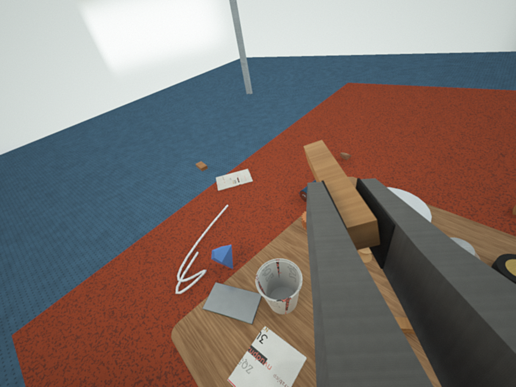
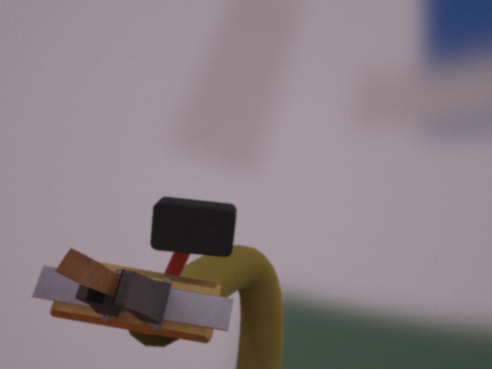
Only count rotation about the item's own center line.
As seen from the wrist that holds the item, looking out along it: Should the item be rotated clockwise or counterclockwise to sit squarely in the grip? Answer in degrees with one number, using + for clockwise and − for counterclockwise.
16
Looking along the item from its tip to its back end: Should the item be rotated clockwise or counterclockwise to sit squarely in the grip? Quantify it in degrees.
counterclockwise, 16°
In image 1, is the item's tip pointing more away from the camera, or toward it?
away
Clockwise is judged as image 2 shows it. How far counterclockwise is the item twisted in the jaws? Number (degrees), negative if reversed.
-16
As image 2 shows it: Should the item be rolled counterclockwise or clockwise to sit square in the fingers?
counterclockwise
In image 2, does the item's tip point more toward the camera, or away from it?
toward
